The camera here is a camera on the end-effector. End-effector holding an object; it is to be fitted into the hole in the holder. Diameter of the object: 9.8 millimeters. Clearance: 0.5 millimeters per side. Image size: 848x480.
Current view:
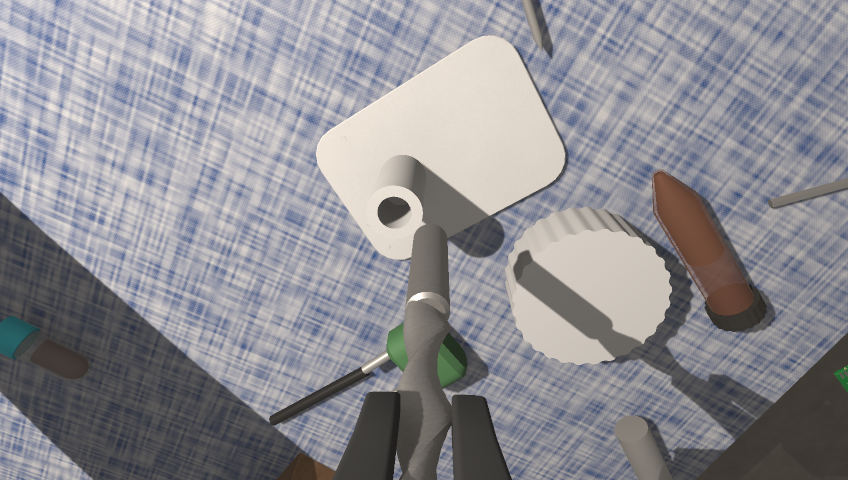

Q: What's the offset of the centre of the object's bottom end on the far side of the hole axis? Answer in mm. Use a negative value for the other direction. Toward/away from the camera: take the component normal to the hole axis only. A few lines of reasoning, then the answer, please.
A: Leading end at (430, 238), hole at (394, 212)
Gap along the axis ≈ 15.0 mm
Pushed straight in, it lands at (431, 219)
Its miss has a component of 1.0 px farther from the camera
Scale that way ≈ 2.94 px/mm
Offset = 1.0 / 2.94 = 0.3 mm
Answer: 0.3
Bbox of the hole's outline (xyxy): [377, 196, 411, 228]
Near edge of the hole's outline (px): (396, 196)
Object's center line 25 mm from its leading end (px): (428, 279)
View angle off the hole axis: 21°
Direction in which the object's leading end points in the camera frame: [0.03, -0.41, 0.91]
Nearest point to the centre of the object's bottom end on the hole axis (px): (389, 231)
